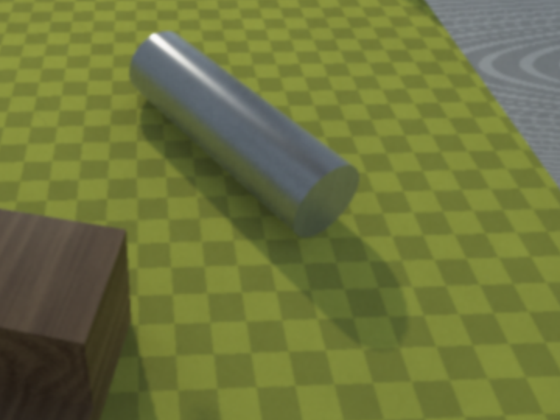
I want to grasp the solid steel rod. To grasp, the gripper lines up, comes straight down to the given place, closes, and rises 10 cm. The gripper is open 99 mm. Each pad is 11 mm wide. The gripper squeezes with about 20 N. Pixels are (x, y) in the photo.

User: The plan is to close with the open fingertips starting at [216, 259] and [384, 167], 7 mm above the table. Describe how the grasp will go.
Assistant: It swings in the fingers, since they grip too far from its center of mass.
